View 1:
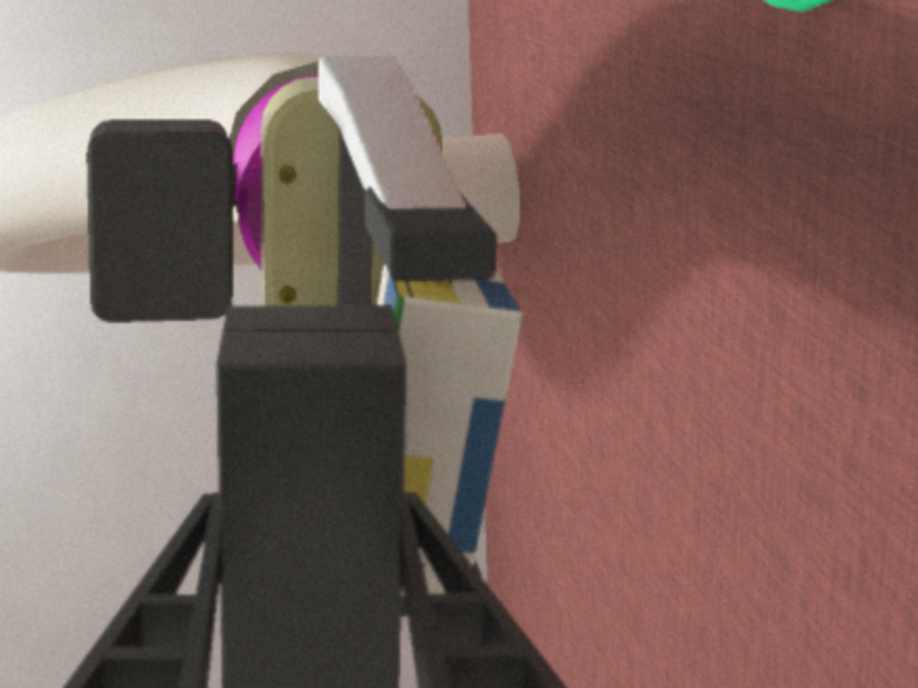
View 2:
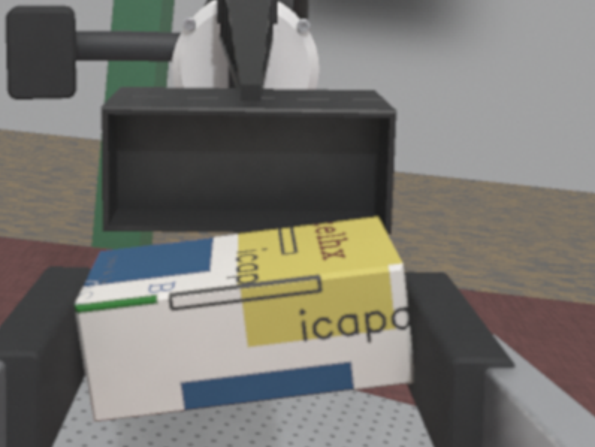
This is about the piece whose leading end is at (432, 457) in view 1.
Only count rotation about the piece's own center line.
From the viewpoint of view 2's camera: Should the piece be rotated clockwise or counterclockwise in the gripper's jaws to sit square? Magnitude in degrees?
clockwise, 8°
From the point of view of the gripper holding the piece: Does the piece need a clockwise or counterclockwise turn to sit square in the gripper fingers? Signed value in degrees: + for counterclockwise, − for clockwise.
-8
